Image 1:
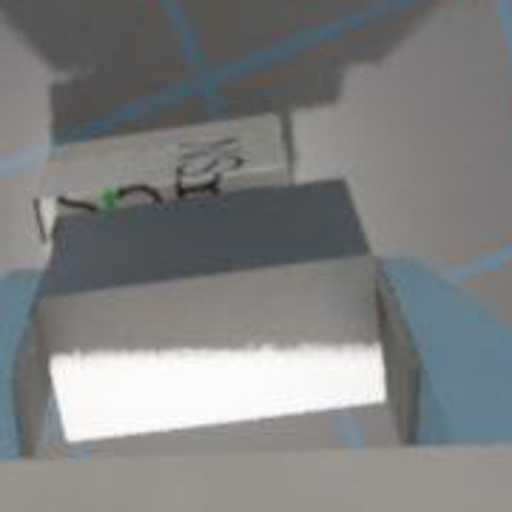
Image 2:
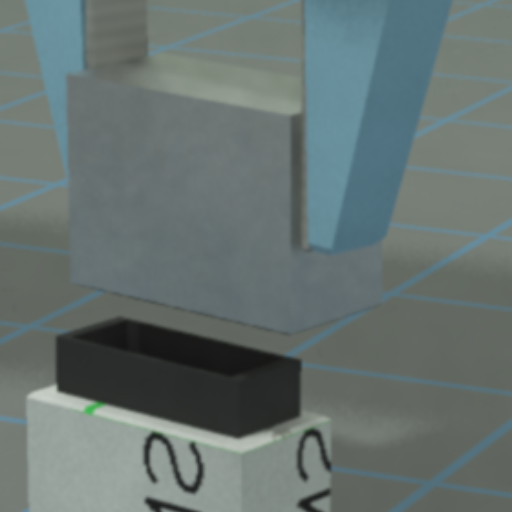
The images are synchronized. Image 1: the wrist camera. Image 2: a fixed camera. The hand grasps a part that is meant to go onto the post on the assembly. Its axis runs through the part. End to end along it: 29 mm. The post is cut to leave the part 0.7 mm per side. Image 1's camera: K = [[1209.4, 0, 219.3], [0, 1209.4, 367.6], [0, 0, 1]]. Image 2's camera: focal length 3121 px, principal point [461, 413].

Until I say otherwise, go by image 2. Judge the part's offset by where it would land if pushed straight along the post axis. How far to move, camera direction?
2.6 mm away from the camera.
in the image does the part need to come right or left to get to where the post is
left
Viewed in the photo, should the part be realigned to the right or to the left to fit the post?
Left
